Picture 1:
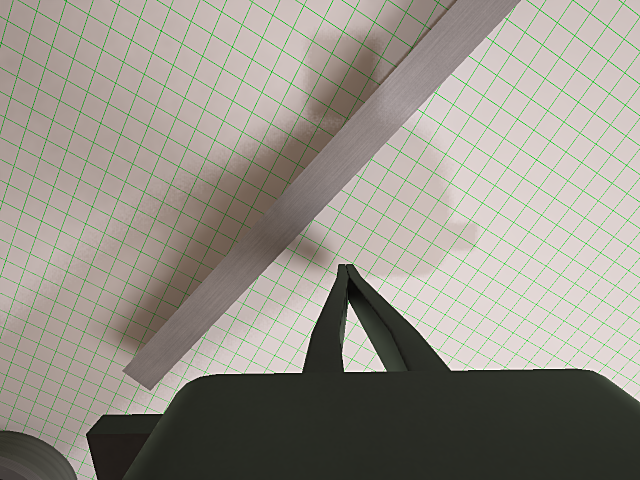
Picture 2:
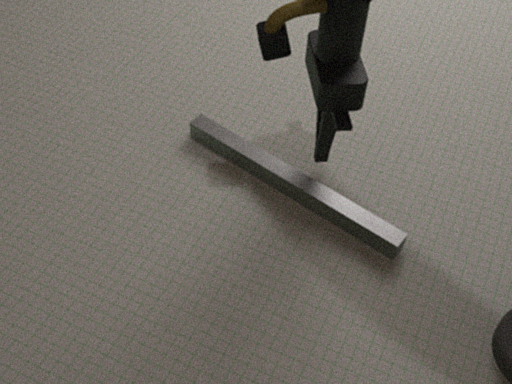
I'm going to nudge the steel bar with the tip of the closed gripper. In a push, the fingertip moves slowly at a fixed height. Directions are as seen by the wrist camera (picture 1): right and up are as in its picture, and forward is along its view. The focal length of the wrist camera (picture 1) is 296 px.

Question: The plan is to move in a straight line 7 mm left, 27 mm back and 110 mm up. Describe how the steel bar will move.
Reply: It slides, and turns counterclockwise by about 20° (seen from above).
